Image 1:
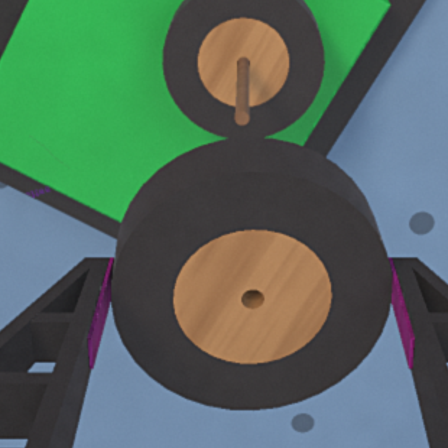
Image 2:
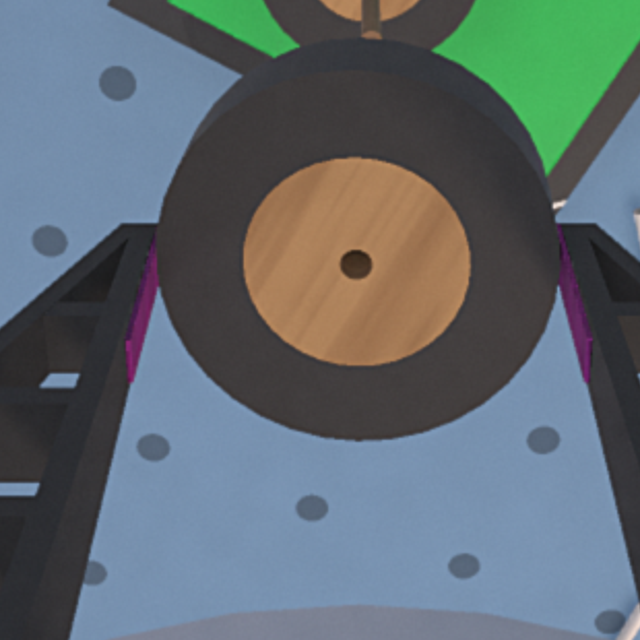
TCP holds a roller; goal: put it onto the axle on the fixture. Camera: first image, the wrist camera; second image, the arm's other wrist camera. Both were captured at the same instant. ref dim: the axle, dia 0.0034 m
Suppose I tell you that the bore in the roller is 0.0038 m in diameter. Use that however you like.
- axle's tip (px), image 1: [242, 118]
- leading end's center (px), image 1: [248, 255]
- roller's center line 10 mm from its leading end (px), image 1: [251, 285]
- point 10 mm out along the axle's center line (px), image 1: [241, 132]
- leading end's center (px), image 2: [362, 217]
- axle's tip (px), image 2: [371, 40]
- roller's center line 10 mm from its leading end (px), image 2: [358, 249]
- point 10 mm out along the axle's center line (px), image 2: [371, 61]
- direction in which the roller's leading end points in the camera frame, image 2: [0.06, -0.34, 0.94]
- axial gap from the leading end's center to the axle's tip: 70 mm
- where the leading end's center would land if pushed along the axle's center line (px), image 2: [361, 31]
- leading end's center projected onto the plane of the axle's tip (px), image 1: [248, 124]

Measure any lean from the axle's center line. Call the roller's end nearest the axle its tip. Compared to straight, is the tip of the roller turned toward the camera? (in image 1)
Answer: Yes

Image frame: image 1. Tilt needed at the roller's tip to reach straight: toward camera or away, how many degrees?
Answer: Away, 4°

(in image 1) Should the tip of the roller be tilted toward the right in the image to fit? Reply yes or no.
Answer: yes

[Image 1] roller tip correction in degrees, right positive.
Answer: 3

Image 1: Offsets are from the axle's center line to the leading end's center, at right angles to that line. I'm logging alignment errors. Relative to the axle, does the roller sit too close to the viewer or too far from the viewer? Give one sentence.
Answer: It sits too far from the viewer.

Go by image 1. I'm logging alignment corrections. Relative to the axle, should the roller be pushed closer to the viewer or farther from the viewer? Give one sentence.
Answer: It should be pushed closer to the viewer.

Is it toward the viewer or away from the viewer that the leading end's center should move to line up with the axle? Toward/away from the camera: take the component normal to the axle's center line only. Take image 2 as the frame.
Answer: away

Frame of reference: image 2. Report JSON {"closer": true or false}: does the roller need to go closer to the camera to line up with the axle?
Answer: {"closer": false}
